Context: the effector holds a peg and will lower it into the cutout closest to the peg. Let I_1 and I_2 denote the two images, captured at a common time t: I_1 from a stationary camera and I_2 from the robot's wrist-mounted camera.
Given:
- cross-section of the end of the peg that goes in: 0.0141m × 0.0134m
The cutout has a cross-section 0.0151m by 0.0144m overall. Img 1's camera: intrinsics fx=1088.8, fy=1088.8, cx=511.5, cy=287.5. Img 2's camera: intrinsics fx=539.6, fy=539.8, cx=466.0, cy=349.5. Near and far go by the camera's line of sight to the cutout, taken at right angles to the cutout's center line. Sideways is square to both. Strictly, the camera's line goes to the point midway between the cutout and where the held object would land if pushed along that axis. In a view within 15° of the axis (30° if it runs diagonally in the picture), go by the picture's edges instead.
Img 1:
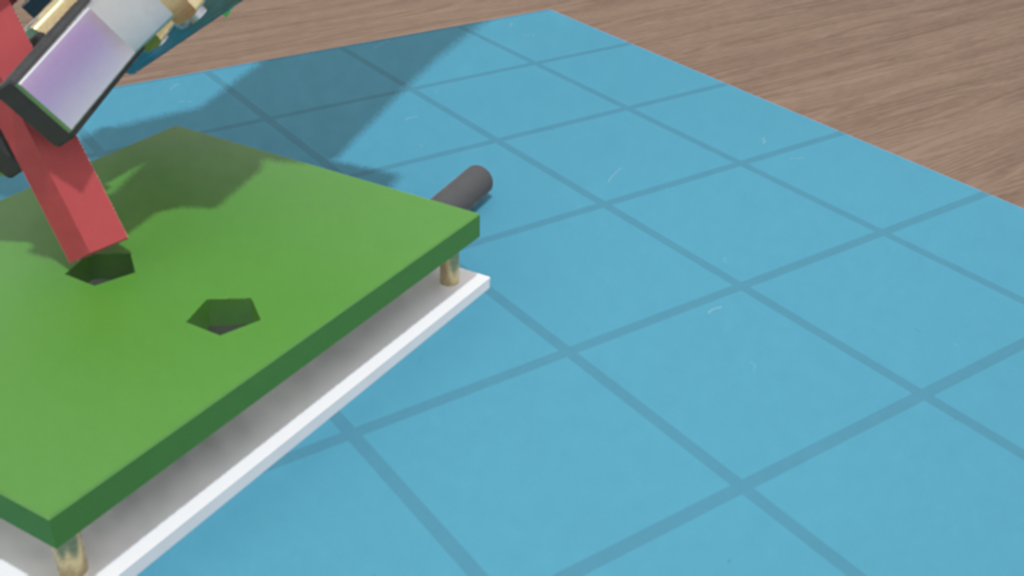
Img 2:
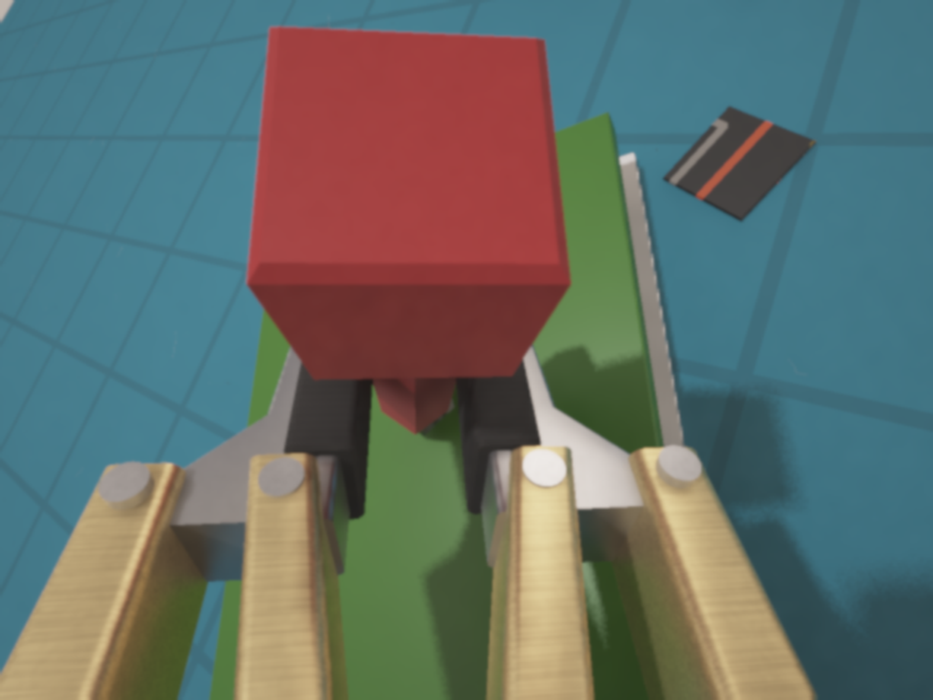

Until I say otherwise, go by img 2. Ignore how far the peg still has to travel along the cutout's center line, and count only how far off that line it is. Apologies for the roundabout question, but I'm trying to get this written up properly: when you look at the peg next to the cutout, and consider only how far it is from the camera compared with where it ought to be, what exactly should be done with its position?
Move it farther from the camera

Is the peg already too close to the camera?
Yes

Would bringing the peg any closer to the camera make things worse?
Yes

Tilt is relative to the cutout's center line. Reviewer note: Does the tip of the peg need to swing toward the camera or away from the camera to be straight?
The tip needs to swing 31° toward the camera.

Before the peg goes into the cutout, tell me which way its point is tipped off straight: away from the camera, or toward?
Away

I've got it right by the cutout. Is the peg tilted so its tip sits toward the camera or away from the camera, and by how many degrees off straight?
Tip away from the camera, 31°

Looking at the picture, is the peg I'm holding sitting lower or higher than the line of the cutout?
lower

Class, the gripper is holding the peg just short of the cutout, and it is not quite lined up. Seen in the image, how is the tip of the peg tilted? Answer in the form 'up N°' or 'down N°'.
down 11°
